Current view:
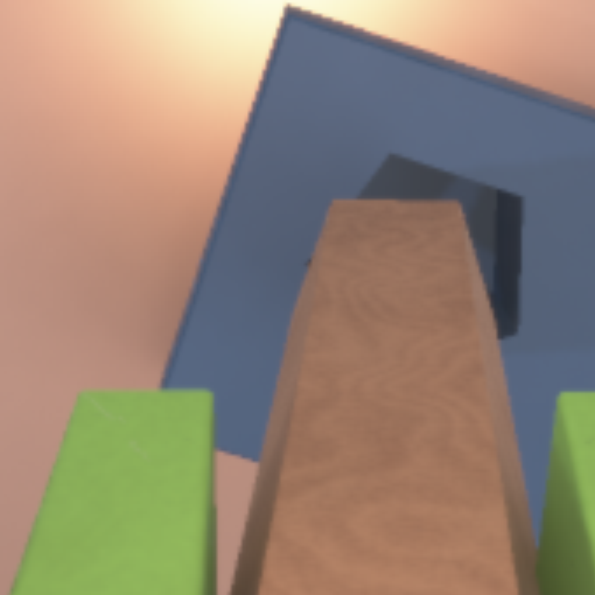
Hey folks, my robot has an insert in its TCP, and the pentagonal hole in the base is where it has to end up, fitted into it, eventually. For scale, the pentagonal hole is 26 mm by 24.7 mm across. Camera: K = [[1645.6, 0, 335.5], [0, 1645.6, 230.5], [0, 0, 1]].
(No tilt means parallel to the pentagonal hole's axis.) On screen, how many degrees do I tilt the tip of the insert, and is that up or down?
3°, down
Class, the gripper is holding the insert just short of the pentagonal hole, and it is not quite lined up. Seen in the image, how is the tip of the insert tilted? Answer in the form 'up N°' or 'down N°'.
up 3°
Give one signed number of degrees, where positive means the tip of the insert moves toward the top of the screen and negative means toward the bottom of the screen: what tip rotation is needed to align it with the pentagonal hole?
-3
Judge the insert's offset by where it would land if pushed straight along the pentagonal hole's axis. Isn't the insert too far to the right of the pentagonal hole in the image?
No
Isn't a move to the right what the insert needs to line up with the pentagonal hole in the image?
Yes
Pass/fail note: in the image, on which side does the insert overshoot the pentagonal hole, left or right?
Left
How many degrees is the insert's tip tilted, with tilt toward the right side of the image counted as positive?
4°
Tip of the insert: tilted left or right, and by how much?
Right by 4°
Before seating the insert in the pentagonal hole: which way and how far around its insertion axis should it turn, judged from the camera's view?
clockwise 18°
